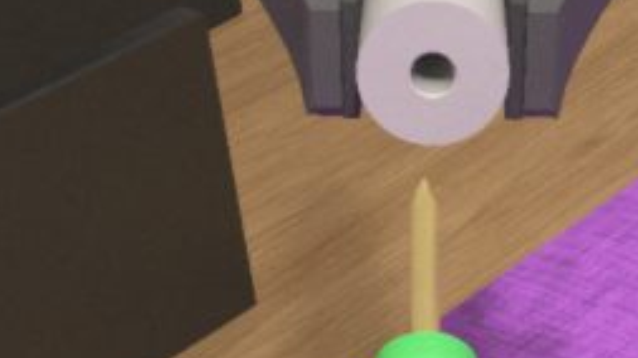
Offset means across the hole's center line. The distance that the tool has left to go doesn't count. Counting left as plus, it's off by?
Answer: 1 mm
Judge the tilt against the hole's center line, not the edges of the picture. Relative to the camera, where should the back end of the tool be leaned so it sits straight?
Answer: Toward the camera
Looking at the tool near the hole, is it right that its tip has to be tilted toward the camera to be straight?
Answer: No
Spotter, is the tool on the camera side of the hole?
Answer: Yes
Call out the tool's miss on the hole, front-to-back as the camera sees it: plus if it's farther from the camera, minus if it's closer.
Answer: -1 mm
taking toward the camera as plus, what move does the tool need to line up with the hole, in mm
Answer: -1 mm
